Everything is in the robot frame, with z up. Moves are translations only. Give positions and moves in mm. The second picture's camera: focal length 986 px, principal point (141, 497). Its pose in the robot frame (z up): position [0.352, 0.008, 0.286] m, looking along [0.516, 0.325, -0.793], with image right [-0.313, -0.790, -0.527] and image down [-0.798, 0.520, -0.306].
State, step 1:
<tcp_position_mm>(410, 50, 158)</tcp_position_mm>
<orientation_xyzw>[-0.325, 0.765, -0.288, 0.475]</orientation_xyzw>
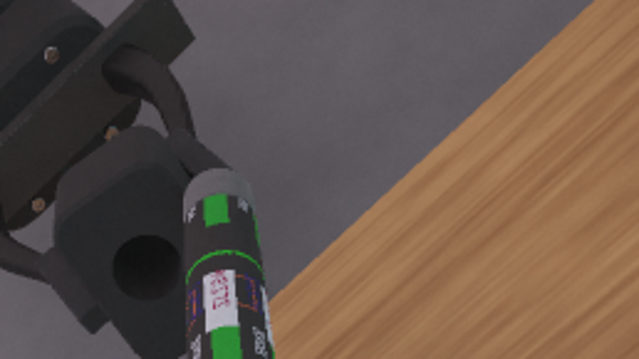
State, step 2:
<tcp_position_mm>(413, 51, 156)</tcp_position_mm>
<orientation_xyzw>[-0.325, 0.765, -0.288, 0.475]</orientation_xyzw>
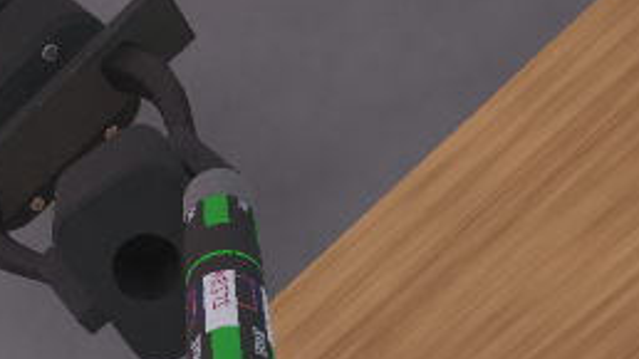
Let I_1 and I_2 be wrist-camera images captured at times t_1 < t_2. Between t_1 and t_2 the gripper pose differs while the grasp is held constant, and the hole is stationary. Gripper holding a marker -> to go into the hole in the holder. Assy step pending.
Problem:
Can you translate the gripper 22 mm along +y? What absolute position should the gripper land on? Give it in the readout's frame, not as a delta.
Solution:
(413, 73, 156)
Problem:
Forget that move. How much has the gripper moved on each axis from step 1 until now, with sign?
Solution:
(3, 1, -2)
